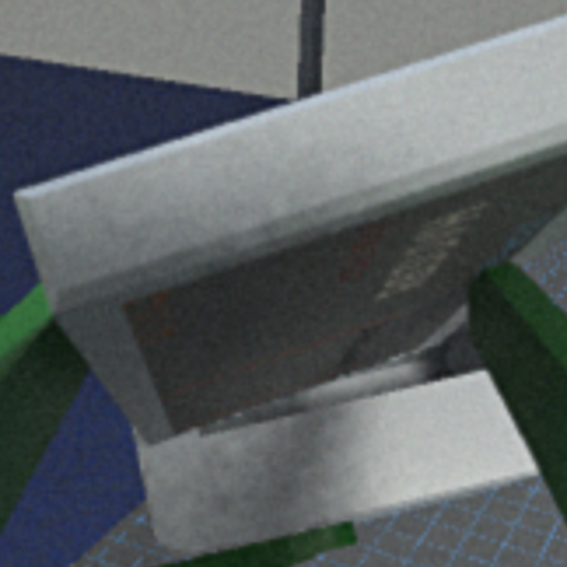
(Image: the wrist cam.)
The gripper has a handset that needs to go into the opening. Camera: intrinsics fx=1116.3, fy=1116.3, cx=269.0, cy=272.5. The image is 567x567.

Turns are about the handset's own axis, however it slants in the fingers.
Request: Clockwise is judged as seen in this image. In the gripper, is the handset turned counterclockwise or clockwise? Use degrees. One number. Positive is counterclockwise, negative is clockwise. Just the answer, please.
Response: 21
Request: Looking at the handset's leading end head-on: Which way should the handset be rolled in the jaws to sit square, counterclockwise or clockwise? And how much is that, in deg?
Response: 21 degrees counterclockwise
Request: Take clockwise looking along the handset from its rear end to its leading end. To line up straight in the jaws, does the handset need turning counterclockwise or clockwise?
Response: Clockwise
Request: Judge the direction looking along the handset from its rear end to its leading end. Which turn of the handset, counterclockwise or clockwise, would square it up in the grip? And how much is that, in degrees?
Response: 21 degrees clockwise
